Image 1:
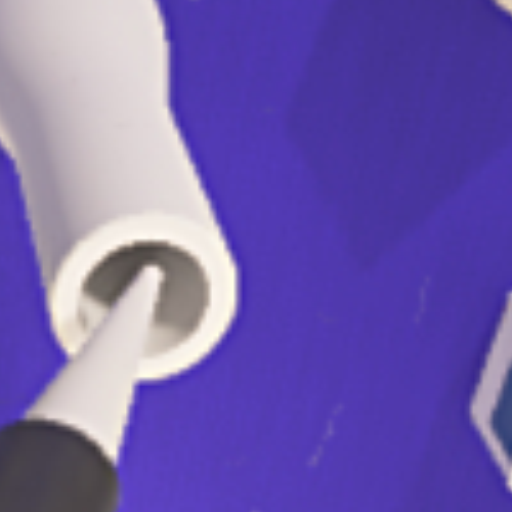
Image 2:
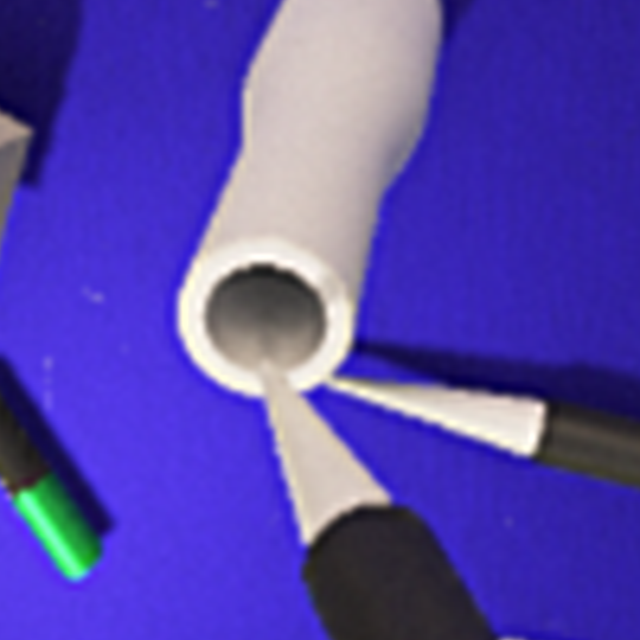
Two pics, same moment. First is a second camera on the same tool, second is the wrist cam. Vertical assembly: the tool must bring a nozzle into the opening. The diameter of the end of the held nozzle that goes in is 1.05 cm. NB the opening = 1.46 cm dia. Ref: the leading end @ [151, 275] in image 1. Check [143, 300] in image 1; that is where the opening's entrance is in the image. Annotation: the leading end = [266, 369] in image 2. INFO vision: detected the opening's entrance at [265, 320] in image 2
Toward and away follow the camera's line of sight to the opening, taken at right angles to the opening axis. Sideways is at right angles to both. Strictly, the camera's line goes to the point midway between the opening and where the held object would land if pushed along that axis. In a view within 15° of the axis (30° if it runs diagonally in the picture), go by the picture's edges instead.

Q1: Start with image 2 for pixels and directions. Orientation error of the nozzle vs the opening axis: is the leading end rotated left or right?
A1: Left

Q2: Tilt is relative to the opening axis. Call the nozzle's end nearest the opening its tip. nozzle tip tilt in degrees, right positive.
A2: -19

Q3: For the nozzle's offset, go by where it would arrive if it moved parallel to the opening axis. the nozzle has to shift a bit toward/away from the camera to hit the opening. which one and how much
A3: toward, 4 mm

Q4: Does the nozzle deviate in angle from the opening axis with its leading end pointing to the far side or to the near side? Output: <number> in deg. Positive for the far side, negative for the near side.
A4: 8

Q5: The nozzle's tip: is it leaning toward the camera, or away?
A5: away

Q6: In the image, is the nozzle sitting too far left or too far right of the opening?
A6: Right

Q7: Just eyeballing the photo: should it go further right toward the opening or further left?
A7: It should go further left.
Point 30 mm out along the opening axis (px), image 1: [189, 444]
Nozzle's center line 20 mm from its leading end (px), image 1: [107, 363]
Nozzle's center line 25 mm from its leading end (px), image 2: [321, 472]
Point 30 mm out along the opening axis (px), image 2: [224, 454]
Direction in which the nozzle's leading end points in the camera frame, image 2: [-0.36, -0.58, 0.73]
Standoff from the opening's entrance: 3 mm
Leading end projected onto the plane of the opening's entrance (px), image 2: [270, 356]
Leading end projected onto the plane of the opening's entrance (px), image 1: [146, 261]
